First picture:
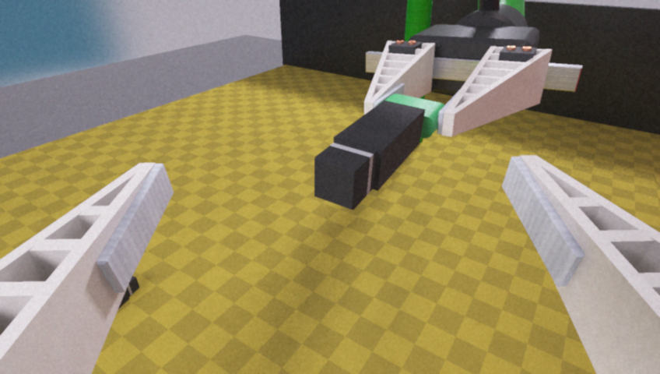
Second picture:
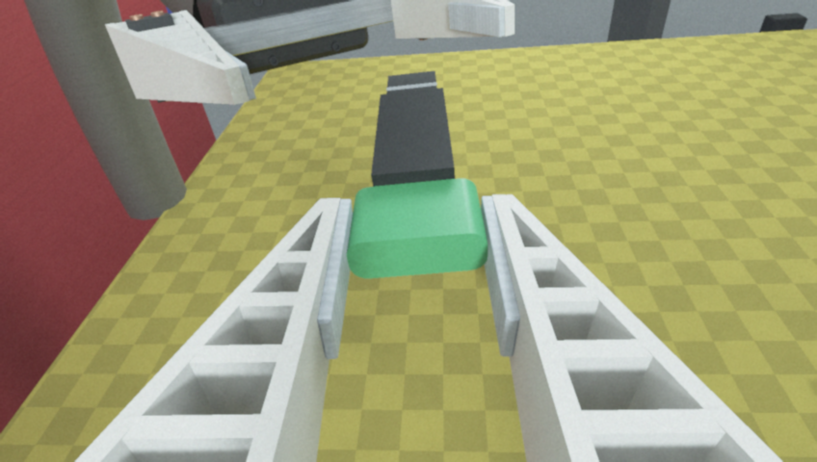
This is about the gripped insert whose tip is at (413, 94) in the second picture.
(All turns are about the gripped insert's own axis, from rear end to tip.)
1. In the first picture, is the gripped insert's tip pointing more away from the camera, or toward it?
Toward

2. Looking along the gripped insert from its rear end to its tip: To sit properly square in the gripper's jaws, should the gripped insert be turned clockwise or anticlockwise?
Clockwise

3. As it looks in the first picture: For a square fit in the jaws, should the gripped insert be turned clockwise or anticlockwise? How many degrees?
5° anticlockwise
